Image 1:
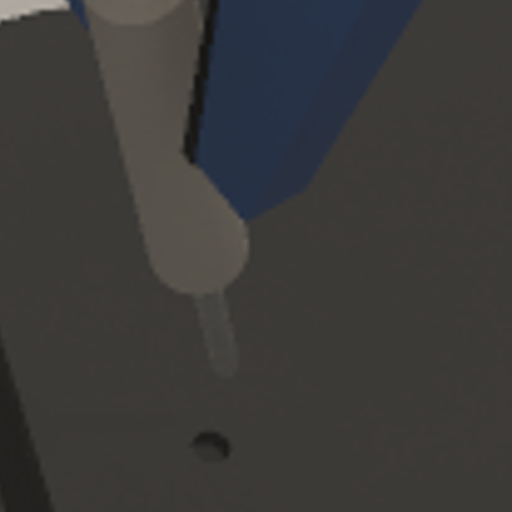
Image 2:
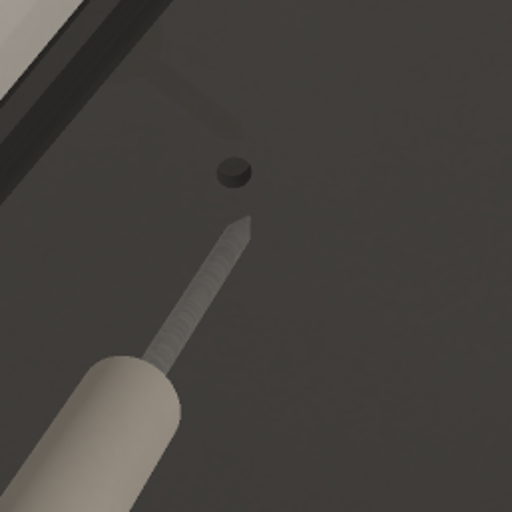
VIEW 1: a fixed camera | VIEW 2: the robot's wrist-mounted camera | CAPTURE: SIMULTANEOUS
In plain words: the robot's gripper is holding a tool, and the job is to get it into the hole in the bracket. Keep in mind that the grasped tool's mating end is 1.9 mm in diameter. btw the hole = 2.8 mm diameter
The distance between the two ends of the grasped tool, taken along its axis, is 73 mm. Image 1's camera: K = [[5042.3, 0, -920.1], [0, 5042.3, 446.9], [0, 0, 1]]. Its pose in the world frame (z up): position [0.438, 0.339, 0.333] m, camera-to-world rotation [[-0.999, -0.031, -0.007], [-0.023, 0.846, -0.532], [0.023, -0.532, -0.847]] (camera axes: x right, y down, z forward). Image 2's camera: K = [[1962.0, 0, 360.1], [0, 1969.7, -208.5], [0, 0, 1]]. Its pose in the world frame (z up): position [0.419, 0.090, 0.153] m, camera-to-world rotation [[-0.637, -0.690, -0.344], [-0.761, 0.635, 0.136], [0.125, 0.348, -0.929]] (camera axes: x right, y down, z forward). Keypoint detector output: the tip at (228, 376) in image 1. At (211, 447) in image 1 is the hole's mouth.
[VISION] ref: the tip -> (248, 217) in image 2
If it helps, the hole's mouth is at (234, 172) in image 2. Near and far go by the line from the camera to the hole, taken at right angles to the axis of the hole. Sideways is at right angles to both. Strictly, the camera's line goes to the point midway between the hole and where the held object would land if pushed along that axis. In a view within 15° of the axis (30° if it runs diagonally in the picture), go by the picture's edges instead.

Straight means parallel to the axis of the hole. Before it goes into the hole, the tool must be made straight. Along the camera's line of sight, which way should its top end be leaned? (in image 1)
Away from the camera
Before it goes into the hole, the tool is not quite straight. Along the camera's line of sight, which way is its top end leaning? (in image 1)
Toward the camera
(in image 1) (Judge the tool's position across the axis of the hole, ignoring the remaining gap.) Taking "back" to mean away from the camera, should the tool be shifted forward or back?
forward
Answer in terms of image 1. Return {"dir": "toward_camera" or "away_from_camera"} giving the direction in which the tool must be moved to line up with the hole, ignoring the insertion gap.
{"dir": "toward_camera"}
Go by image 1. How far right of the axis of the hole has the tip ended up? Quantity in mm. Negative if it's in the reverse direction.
-0.7
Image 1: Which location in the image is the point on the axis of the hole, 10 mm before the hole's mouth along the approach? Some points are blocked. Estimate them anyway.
(240, 373)
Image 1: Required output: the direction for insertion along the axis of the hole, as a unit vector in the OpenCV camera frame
[-0.02, 0.53, 0.85]
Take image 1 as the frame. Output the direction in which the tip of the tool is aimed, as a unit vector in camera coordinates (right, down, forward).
[0.28, 0.33, 0.90]
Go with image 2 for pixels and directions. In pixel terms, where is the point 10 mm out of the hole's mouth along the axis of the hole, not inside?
(242, 244)
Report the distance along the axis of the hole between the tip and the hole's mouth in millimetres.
7.9 mm
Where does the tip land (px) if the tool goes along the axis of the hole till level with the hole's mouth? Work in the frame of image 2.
(241, 161)
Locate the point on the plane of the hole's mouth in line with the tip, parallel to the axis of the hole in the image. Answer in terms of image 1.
(205, 434)
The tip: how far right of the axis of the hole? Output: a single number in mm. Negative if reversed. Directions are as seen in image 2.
0.7
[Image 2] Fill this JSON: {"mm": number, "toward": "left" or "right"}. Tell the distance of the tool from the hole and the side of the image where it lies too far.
{"mm": 0.7, "toward": "right"}
